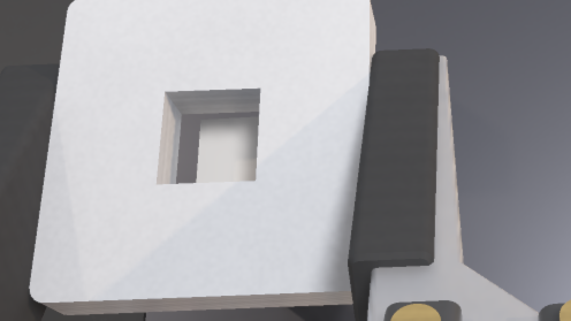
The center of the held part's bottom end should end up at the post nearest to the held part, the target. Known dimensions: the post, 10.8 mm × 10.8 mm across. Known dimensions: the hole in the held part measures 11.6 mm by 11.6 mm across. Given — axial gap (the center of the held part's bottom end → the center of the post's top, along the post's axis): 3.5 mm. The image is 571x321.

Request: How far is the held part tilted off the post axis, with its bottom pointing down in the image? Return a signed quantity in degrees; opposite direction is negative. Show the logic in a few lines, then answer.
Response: Bottom at (224, 156)
10 mm back along its center line: (205, 130)
If it were straight, that would be at (204, 127)
The difference has a component of 2.9 px down in the image
At about 8.01 px/mm, that's 2.9 / 8.01 = 0.4 mm
Its upper end leans asin(0.4 / 10) = 2° that way, so its bottom points up in the image
Answer: -2
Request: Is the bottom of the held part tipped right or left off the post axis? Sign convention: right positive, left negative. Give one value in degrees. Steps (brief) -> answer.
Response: Bottom at (224, 156)
10 mm back along its center line: (205, 130)
If it were straight, that would be at (204, 127)
The difference has a component of 1.3 px right
At about 8.44 px/mm, that's 1.3 / 8.44 = 0.2 mm
Its upper end leans asin(0.2 / 10) = 1° that way, so its bottom points left
Answer: -1
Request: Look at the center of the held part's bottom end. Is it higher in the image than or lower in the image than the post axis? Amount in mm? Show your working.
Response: Bottom at (224, 156), post at (239, 156)
Gap along the axis ≈ 3.5 mm
Pushed straight on, it lands at (230, 165)
Its miss has a component of 9.0 px down in the image
Scale that way ≈ 7.42 px/mm
Offset = 9.0 / 7.42 = 1.2 mm
Answer: 1.2 mm lower
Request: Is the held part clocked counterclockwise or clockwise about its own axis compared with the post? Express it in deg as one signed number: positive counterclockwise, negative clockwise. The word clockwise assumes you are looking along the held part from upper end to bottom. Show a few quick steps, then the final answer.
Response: Across its bottom, its midline runs from (72, 161) to (375, 150)
Matched to the post, that would run from (72, 163) to (375, 148)
So it's rolled about 1° clockwise
Answer: -1
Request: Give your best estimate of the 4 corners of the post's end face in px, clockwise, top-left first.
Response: (200, 119), (283, 115), (280, 194), (195, 199)
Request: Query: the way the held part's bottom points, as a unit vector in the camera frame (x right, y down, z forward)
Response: [0.00, 0.43, 0.90]
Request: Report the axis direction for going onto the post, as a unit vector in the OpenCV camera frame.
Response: [0.02, 0.46, 0.89]
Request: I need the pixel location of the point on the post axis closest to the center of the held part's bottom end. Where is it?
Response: (233, 147)
